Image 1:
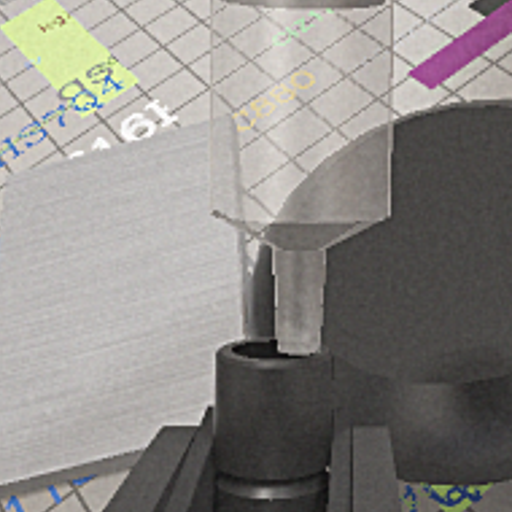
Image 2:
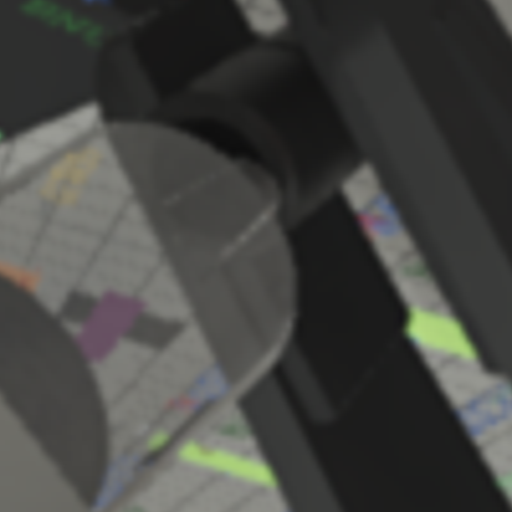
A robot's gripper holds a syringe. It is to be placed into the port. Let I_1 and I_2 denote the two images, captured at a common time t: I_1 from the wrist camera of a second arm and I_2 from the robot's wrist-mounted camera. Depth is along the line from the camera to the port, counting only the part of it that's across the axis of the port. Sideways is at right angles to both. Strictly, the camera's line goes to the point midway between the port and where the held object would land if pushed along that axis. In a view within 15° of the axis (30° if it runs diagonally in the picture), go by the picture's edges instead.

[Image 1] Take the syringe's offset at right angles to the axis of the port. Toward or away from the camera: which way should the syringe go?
Away from the camera
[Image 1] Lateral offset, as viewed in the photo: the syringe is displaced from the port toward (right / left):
Right
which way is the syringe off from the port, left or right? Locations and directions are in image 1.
right
